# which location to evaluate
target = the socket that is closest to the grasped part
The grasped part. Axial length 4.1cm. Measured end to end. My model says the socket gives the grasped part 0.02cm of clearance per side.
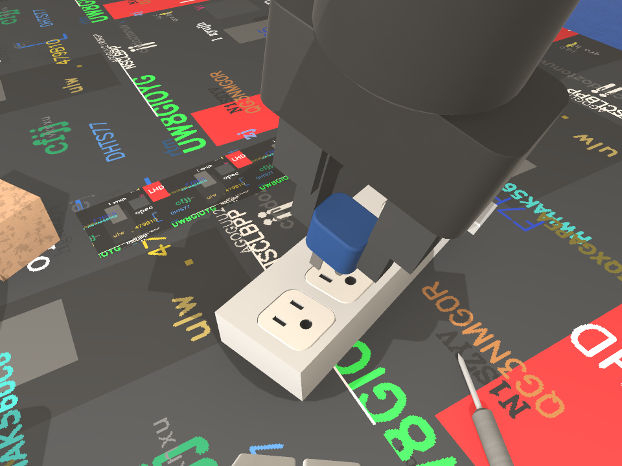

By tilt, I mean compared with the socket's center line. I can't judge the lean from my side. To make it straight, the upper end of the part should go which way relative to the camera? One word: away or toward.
away
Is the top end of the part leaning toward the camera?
Yes
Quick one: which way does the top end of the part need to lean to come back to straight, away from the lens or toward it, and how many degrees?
Away from the lens, 15.2°
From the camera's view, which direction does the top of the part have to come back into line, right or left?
Left
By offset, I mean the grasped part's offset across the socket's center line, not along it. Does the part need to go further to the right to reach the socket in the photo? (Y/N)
Y
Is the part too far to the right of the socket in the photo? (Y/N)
N
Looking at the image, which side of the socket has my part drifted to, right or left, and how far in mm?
Left, 5.7 mm
